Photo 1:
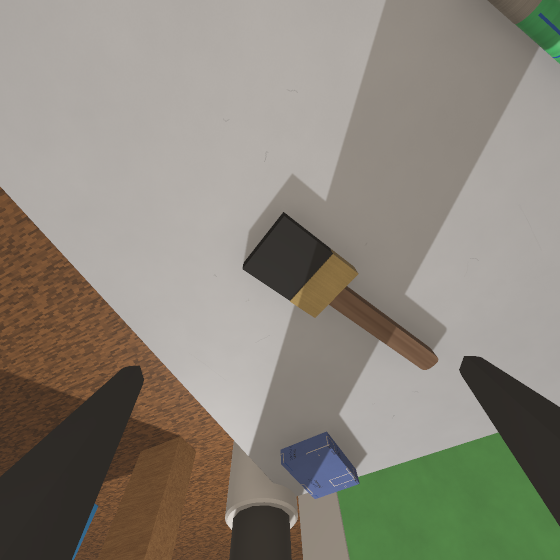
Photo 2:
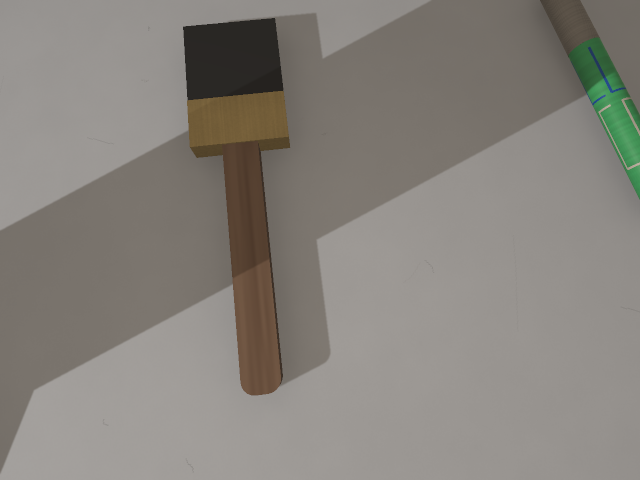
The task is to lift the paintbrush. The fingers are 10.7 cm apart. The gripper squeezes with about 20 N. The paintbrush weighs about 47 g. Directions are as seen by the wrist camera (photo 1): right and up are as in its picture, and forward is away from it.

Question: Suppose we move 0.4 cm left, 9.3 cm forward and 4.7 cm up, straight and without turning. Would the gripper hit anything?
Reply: No
